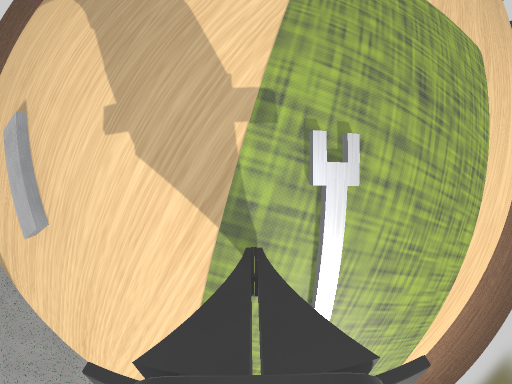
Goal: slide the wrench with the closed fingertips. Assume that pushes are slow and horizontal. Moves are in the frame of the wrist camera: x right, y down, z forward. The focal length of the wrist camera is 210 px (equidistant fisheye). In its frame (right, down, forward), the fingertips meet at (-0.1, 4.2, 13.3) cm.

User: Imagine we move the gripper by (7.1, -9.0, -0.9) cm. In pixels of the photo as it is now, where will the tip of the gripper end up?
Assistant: (358, 121)

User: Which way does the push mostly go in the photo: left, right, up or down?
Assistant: up

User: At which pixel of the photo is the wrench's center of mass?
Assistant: (329, 252)

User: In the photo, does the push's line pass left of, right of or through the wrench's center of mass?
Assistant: Left of it

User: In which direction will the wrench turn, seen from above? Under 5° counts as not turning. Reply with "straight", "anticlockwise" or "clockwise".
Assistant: clockwise
